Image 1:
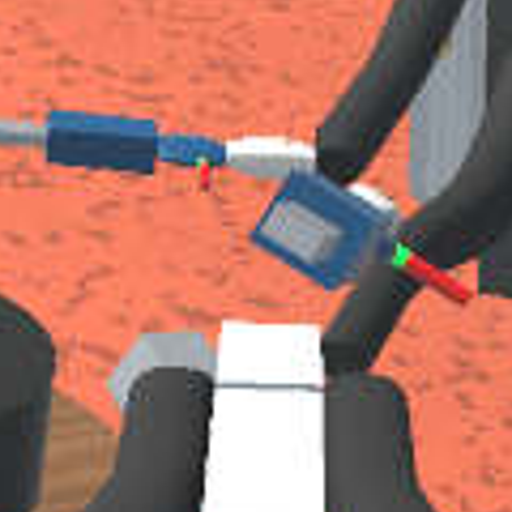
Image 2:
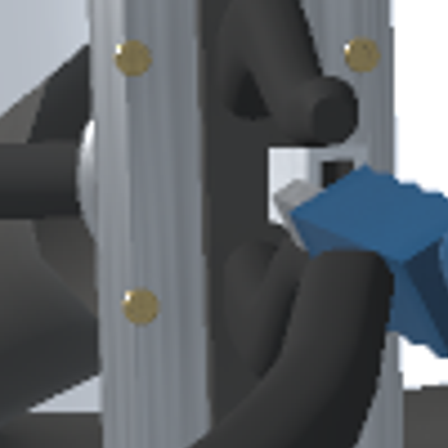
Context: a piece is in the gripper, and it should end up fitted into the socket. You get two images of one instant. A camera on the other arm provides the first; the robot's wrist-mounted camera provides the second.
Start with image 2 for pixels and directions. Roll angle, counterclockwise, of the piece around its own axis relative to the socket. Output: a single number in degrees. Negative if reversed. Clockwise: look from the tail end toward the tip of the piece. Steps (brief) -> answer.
Across its tip, its midline runs from (282, 220) to (309, 203)
Matched to the socket, that would run from (280, 212) to (311, 210)
So it's rolled about 29° counterclockwise
=> 29
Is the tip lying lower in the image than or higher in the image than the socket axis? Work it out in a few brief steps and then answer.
Tip at (296, 211), socket at (337, 189)
Gap along the axis ≈ 15.3 mm
Pushed straight in, it lands at (278, 207)
Its miss has a component of 18.6 px down in the image
Scale that way ≈ 10.59 px/mm
Offset = 18.6 / 10.59 = 1.8 mm
=> lower
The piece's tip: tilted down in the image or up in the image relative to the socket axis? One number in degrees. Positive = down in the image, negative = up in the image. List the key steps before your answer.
Tip at (296, 211)
20 mm back along its center line: (392, 253)
If it were straight, that would be at (323, 217)
The difference has a component of 36.1 px down in the image
At about 12.64 px/mm, that's 36.1 / 12.64 = 2.9 mm
Its tail end leans asin(2.9 / 20) = 8° that way, so its tip points up in the image
=> -8
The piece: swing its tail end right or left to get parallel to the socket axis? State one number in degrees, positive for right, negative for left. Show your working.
Tip at (296, 211)
20 mm back along its center line: (392, 253)
If it were straight, that would be at (323, 217)
The difference has a component of 70.4 px right
At about 12.56 px/mm, that's 70.4 / 12.56 = 5.6 mm
Its tail end leans asin(5.6 / 20) = 16° that way, so its tip points left
=> -16
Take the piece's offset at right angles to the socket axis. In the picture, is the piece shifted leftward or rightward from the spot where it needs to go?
It's shifted leftward.
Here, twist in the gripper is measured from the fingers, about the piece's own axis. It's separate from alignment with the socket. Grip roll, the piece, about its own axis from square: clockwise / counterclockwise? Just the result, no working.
counterclockwise
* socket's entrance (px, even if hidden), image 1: (270, 356)
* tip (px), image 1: (293, 233)
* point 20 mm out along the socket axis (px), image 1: (273, 276)
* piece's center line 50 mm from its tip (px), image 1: (357, 223)
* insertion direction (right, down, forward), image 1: [-0.02, 0.38, -0.93]
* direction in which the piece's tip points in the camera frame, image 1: [-0.16, 0.09, -0.98]
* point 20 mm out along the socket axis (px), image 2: (367, 192)
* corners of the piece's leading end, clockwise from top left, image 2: (268, 195), (296, 177), (322, 228), (295, 245)
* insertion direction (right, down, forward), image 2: [-0.19, -0.05, 0.98]
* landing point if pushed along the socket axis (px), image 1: (292, 292)
